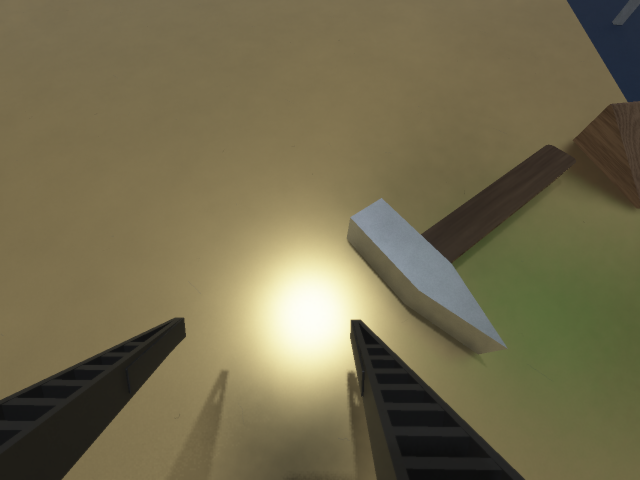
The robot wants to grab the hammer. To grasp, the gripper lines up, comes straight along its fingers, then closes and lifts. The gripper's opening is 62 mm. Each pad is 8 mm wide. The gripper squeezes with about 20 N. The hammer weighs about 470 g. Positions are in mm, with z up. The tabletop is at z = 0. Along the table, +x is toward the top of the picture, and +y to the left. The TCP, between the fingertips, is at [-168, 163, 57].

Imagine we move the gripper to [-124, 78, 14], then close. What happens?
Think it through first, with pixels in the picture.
Open fingertips: [376, 265] and [478, 266]
Their height above the table: 14 mm
Way in: clear.
The fingers overlap it by 19 mm from their tips.
Width at the pads: 39 mm
Once gripped, the pads press on it about 15° from head-on.
Weight: about 470 g
Center of mass: [415, 257]
The pads can hold that.
Answer: It's held firmly, and lifts cleanly.

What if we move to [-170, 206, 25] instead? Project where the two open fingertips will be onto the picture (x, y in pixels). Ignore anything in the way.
[125, 344] and [254, 346]

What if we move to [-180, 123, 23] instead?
[295, 367] and [429, 368]
